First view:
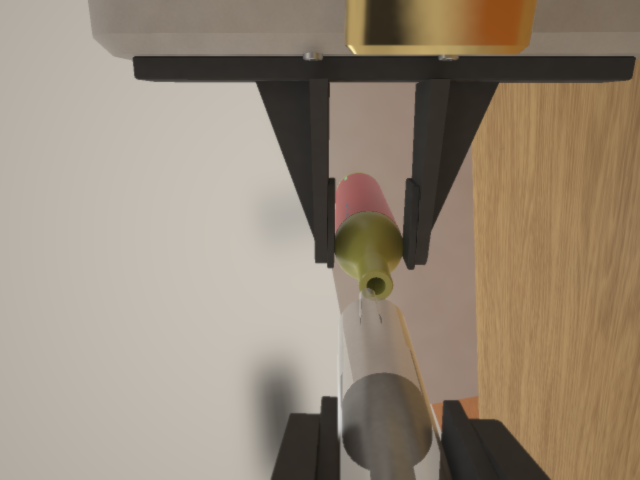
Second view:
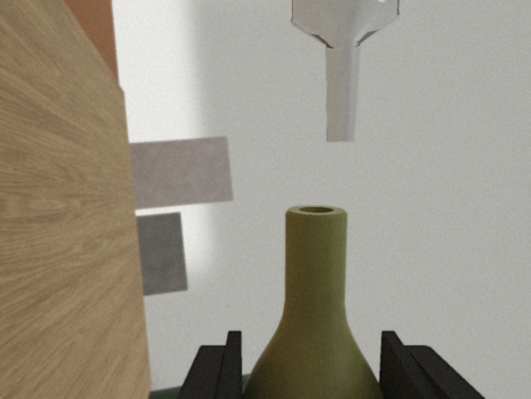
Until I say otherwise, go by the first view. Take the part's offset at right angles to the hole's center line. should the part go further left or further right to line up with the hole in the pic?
further right
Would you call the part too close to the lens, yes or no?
Yes
